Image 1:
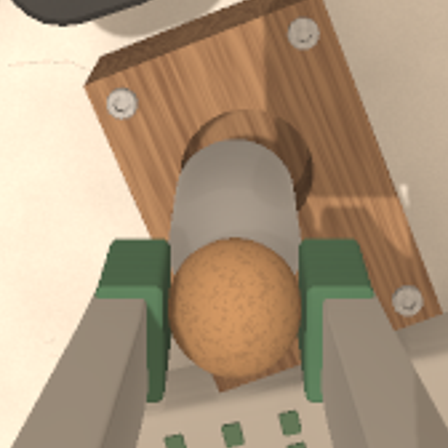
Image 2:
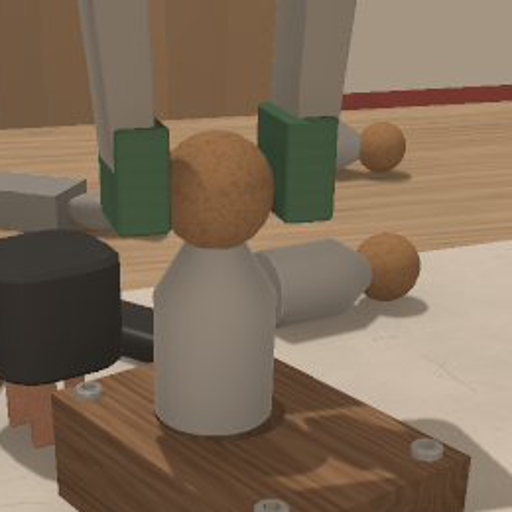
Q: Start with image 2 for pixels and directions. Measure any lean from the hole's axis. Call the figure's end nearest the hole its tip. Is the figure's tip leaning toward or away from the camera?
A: It's leaning away from the camera.

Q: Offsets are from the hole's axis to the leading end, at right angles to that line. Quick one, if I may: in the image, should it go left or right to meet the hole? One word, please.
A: right

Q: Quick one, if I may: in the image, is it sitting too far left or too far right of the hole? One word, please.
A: left

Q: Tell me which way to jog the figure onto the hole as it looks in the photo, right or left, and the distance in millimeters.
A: Right, 1.3 millimeters

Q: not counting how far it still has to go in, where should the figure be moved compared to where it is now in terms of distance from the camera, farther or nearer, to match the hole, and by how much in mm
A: farther, 3.8 mm

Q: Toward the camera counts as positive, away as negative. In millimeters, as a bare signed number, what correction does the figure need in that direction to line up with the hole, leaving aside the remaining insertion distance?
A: -3.8

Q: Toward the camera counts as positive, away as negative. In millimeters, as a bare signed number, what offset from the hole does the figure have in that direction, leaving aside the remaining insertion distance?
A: 3.8
